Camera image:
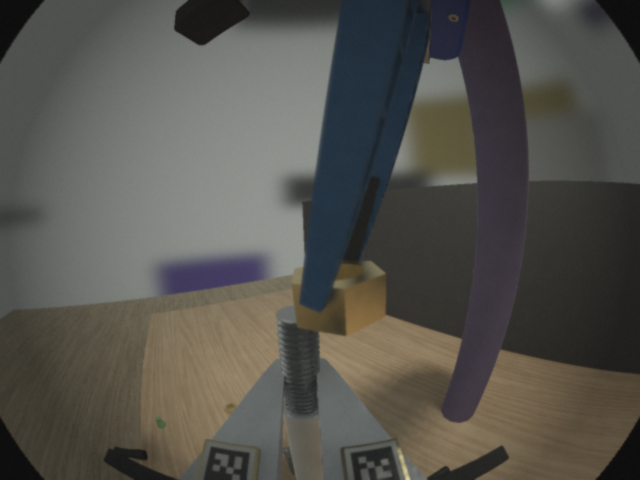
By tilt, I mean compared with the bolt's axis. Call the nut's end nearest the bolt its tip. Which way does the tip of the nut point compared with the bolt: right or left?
Right
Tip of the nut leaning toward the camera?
No
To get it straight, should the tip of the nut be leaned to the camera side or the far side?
Lean it 2° to the camera side.
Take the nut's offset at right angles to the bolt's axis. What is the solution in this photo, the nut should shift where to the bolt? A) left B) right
A
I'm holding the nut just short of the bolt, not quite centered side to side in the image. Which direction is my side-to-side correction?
Leftward.
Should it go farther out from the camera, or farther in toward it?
Farther out from the camera, 9.0 mm.
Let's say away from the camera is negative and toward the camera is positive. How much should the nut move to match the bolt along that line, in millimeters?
-9.0 mm
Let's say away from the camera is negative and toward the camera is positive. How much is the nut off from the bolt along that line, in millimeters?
+9.0 mm
